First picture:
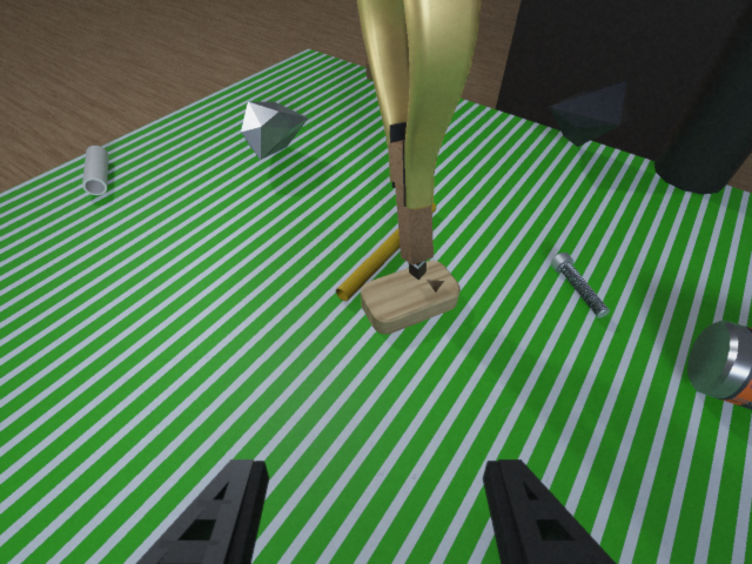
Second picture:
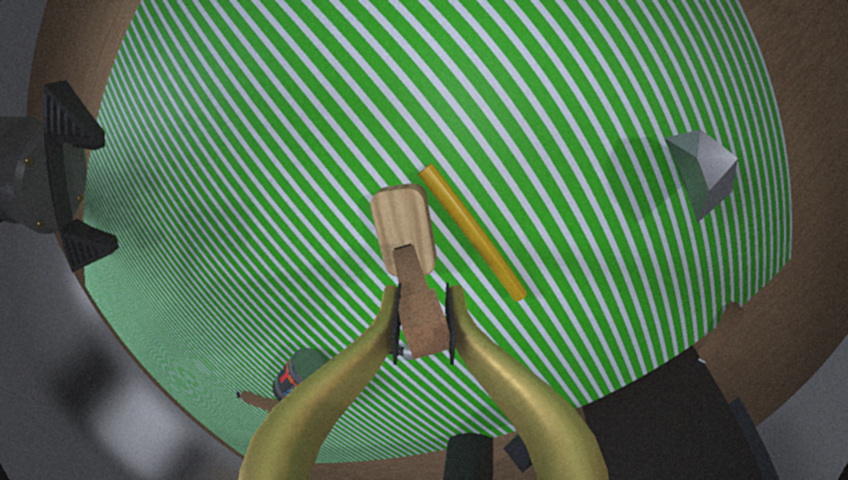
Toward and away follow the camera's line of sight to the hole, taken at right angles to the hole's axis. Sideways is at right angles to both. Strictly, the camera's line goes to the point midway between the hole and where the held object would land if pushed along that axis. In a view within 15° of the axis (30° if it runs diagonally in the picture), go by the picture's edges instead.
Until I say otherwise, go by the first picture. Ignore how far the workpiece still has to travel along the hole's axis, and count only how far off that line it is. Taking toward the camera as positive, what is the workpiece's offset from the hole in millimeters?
2.2 mm
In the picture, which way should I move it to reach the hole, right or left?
right
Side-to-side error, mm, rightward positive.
-10.7 mm
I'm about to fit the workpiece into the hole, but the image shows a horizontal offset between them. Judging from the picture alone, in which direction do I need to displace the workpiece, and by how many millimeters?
Right, 10.7 mm.
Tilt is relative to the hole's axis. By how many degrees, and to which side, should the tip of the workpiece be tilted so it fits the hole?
10° to the left
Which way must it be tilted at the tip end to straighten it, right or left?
left
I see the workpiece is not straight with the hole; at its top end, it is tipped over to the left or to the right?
It is tipped to the left.
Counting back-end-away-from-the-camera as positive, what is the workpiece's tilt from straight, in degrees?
16 degrees
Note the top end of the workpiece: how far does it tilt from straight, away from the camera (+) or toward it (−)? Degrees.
16°
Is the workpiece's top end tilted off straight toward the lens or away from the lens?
Away from the lens, 16 degrees.
